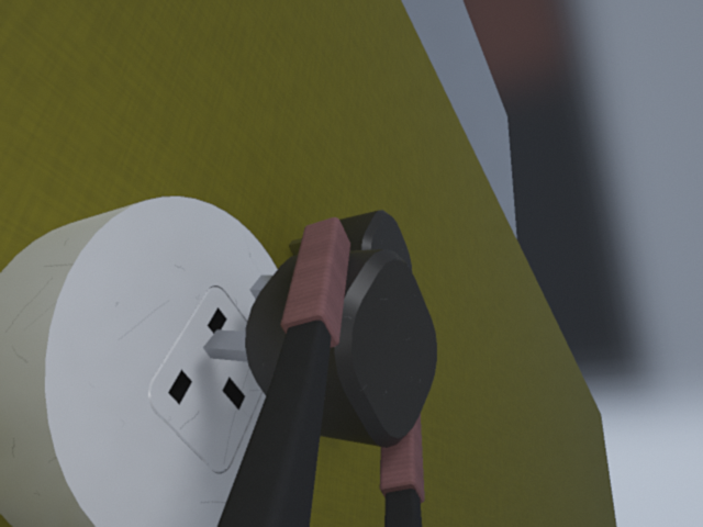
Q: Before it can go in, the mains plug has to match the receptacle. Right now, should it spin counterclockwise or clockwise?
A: counterclockwise
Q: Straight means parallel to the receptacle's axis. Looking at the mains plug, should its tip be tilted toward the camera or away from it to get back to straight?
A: toward
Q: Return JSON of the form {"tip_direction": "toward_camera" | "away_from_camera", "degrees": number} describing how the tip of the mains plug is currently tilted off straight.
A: {"tip_direction": "away_from_camera", "degrees": 6.5}
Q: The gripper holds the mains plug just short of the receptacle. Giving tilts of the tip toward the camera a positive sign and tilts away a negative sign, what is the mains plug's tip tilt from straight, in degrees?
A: -6.5°
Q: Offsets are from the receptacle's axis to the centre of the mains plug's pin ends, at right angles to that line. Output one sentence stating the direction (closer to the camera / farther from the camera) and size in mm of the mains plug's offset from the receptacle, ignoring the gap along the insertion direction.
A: The mains plug is 8.2 mm farther from the camera.
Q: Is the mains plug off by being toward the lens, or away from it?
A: Away from the lens, 8.2 mm.
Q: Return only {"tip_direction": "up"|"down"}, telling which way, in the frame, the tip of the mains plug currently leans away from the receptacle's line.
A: {"tip_direction": "up"}
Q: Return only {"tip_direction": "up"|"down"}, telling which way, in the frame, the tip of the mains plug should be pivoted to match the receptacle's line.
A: {"tip_direction": "down"}
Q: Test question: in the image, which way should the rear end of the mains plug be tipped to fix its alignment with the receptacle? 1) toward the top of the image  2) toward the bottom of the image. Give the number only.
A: 1
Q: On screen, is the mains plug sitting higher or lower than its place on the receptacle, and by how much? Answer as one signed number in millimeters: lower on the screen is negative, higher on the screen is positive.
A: +8.9 mm
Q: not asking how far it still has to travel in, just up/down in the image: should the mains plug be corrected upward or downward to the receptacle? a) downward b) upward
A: a
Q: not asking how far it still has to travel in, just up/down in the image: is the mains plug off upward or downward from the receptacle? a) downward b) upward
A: b
